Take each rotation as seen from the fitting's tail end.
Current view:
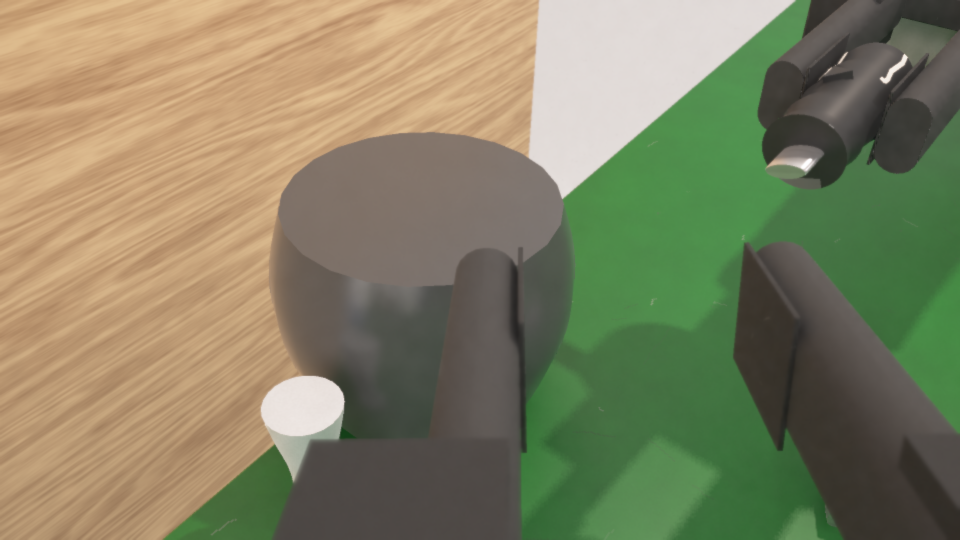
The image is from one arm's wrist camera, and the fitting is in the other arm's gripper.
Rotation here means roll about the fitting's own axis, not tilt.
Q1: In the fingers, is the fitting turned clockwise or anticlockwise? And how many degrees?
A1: 19.5 degrees clockwise
